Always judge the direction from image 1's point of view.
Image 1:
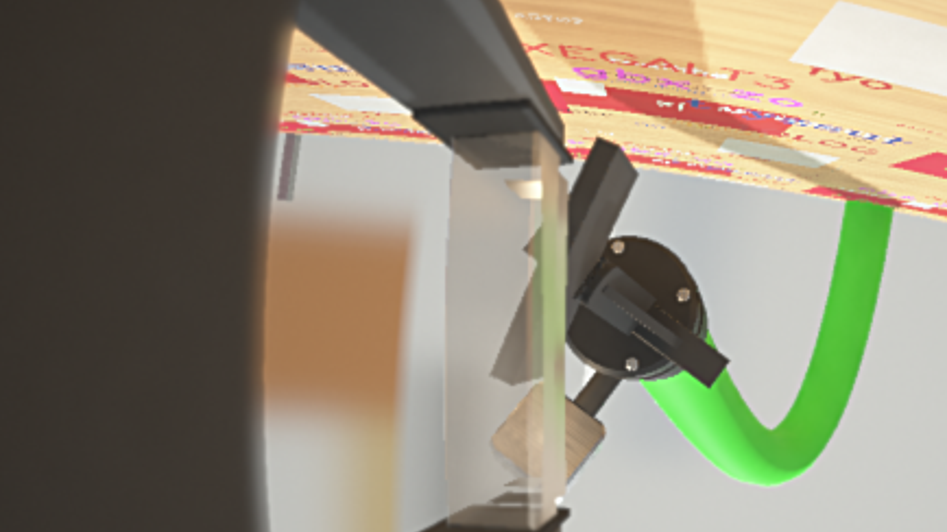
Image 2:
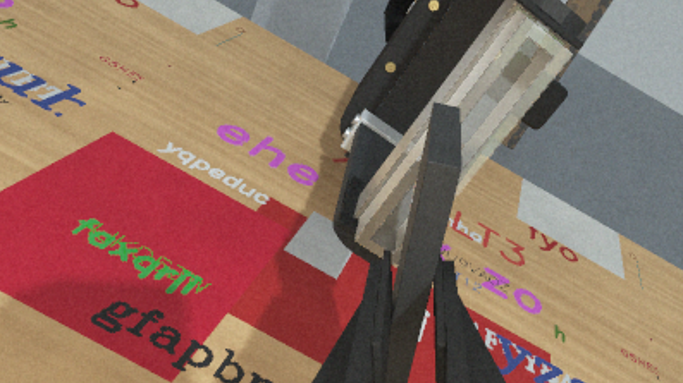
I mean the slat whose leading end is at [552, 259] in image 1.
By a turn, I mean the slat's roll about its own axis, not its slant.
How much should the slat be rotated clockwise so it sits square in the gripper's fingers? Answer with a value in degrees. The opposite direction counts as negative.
11.7
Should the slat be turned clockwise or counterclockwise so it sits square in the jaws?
clockwise
